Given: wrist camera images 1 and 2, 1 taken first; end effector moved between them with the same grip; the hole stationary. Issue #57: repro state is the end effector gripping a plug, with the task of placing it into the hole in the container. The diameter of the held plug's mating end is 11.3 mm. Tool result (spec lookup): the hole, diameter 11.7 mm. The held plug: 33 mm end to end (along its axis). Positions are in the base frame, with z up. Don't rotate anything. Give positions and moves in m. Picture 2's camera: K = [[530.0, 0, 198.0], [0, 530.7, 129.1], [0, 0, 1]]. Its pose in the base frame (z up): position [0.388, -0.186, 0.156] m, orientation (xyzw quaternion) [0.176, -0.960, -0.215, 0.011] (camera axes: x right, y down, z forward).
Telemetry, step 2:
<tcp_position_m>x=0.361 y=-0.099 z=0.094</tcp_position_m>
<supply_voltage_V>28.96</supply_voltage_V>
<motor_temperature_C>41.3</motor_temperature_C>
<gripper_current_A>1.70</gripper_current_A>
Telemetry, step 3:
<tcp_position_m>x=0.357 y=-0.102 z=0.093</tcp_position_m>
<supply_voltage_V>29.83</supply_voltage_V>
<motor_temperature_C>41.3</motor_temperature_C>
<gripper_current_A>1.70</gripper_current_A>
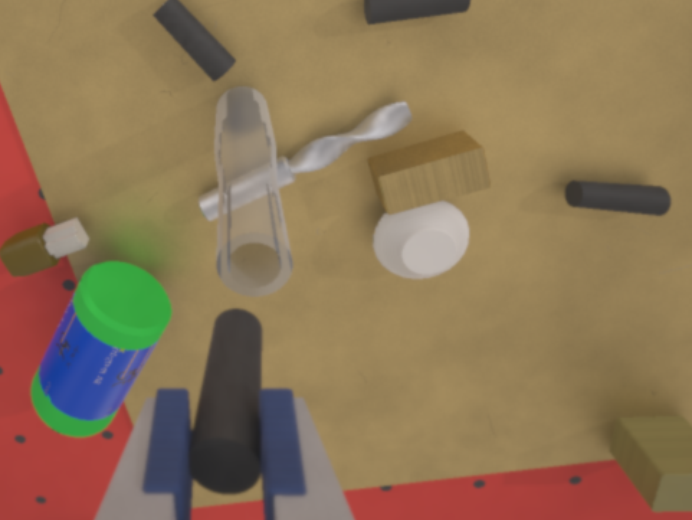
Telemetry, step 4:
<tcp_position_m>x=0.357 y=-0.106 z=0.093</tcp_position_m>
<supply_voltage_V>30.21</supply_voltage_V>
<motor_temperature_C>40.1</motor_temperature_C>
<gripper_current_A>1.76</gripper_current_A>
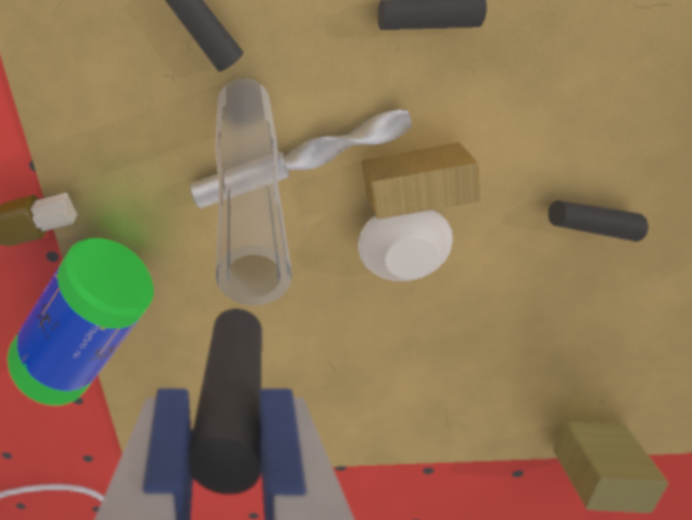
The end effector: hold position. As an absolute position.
x=0.357 y=-0.106 z=0.093
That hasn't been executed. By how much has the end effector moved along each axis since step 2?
x=-0.004 y=-0.007 z=-0.001
